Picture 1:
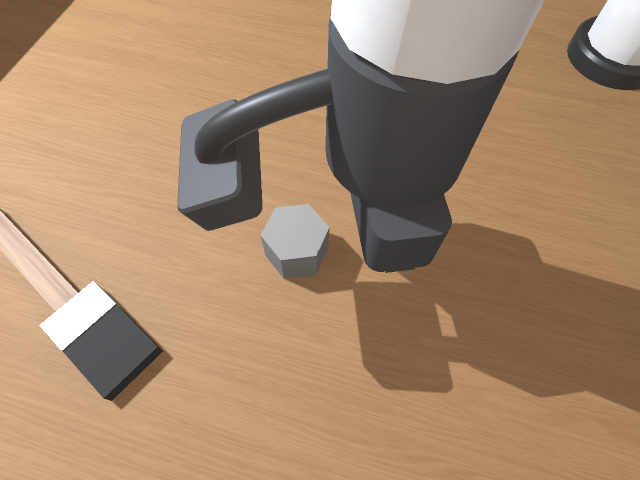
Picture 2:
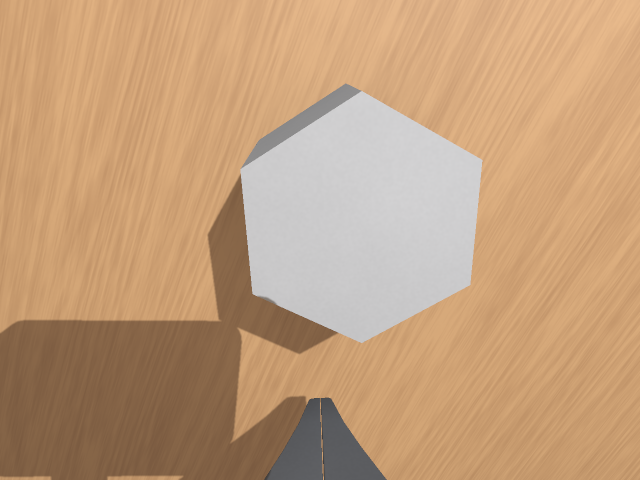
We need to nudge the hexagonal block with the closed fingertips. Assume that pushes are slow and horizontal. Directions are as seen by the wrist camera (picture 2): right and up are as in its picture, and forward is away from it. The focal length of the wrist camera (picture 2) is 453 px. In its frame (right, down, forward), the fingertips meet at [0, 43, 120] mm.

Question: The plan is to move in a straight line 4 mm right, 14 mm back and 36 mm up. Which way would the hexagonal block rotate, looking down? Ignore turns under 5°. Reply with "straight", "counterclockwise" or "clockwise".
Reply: straight
